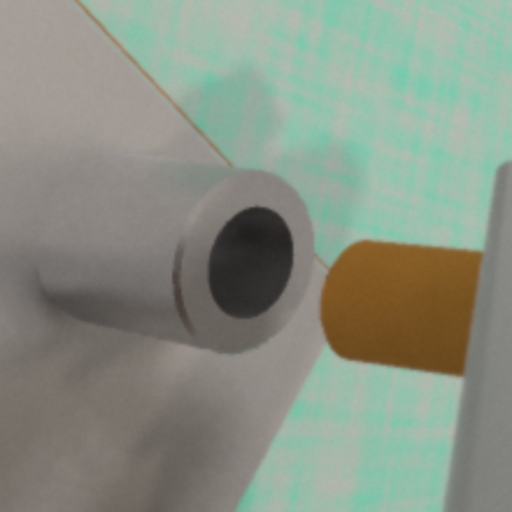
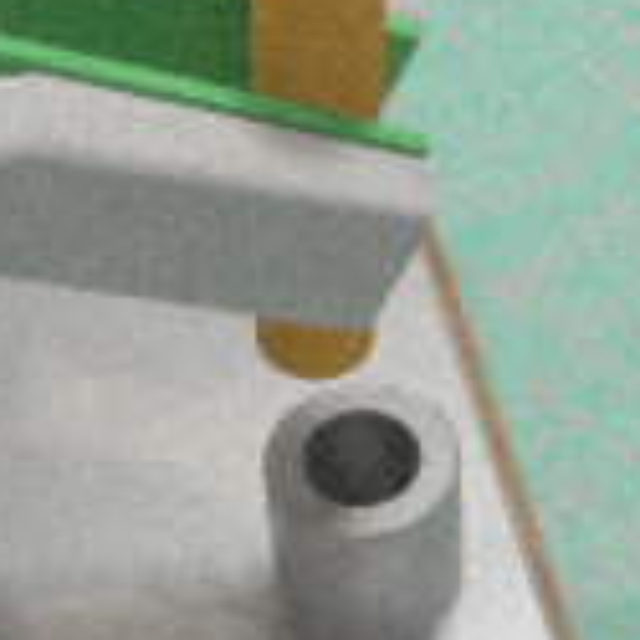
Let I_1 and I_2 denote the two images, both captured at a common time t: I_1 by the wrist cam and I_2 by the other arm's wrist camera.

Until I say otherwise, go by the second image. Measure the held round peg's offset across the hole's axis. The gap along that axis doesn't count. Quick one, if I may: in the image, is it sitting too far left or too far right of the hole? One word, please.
left
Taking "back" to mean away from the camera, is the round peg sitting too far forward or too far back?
too far back
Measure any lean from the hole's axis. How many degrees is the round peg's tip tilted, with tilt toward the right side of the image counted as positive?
-3.3°
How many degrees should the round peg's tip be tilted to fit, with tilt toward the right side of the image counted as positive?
3.3°
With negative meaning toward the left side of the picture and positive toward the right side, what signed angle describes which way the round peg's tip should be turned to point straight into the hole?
+3.3°
